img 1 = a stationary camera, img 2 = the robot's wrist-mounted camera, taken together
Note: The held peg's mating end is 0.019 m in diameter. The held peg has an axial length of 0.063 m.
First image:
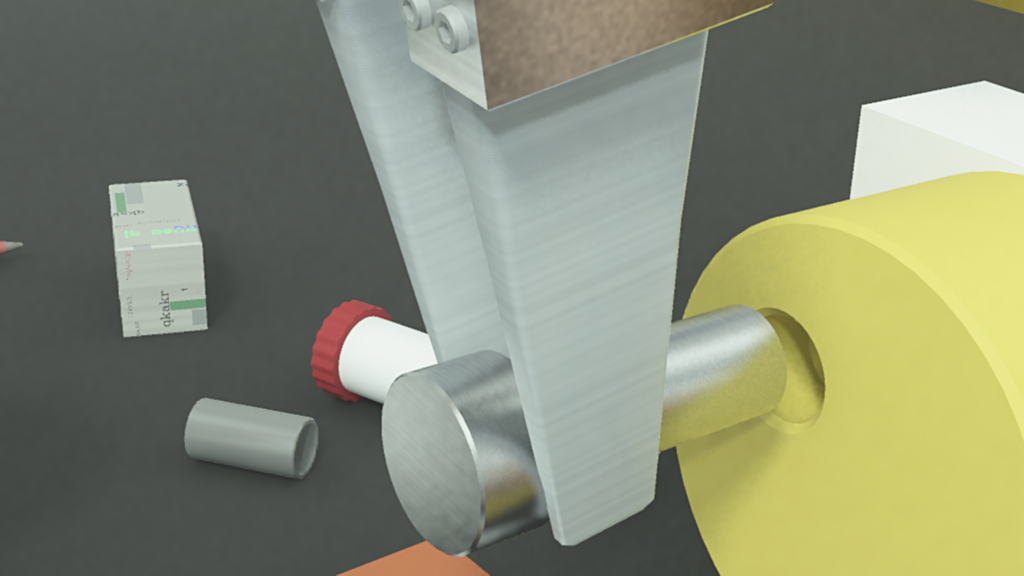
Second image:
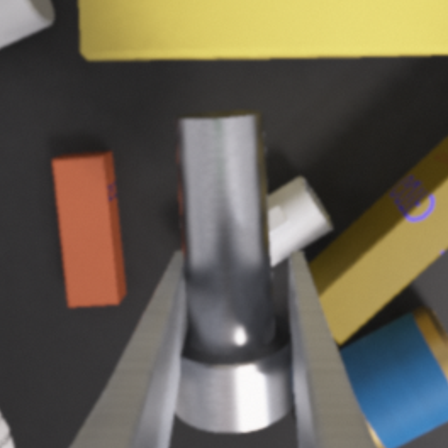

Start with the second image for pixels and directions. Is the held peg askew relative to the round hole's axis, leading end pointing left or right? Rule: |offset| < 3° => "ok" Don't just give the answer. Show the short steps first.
Leading end at (218, 114)
50 mm back along its center line: (232, 340)
If it were straight, that would be at (223, 340)
The difference has a component of 8.6 px right
At about 4.57 px/mm, that's 8.6 / 4.57 = 1.9 mm
Its rear end leans asin(1.9 / 50) = 2° that way, so its leading end points left
=> ok
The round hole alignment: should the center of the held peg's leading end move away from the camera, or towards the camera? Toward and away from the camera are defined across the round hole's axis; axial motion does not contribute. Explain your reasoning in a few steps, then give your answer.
The second image: leading end at (218, 114), round hole at (202, 57)
The first image: leading end at (746, 359), round hole at (779, 371)
Let g be the gap along the axis, d the offset away from the second image's camera, and s the offset to the right in the second image
s ≈ 3.3 mm
In the second image it looks 12.2 mm out along the axis: 1.0 g + 0.01 d = 12.2
In the first image it looks -3.5 mm across the axis (down is positive): 0.72 d + 0.69 s = -3.5
Solving: g = 12.3 mm, d = -8.0 mm
=> away
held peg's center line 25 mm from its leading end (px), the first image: (630, 398)
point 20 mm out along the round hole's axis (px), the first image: (690, 398)
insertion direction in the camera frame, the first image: [0.84, -0.21, 0.50]
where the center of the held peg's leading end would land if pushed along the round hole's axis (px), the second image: (217, 57)
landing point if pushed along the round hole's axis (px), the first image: (801, 342)
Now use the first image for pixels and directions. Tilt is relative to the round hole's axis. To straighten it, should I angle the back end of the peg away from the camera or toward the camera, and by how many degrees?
Away from the camera, 2 degrees
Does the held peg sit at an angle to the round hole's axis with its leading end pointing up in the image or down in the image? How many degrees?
1° up
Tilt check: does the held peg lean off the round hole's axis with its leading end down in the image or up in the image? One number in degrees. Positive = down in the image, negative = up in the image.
-1
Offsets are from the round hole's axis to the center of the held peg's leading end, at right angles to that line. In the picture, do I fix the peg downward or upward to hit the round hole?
Fix it downward in the picture.
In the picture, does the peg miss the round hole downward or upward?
It misses upward in the picture.
